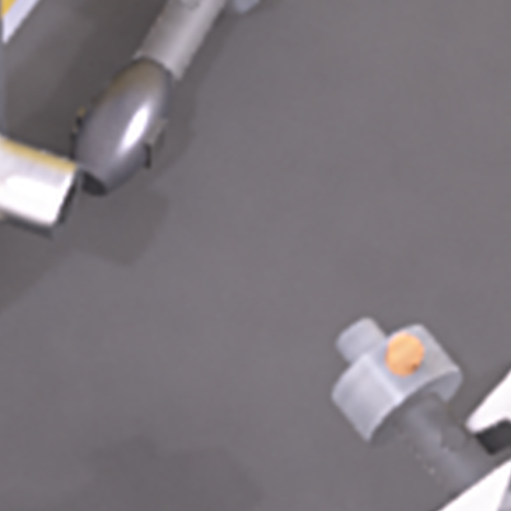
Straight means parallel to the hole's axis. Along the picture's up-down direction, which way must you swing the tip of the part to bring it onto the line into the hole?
Downward
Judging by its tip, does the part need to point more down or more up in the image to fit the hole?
down
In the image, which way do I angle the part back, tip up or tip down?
Tip down
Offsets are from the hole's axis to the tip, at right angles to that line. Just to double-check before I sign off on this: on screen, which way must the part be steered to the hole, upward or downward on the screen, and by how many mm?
Upward, 5.5 mm
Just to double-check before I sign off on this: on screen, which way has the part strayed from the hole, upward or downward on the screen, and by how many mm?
Downward, 5.5 mm
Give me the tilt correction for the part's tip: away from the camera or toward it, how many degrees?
Toward the camera, 14°
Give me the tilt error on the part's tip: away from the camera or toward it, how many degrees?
Away from the camera, 14°
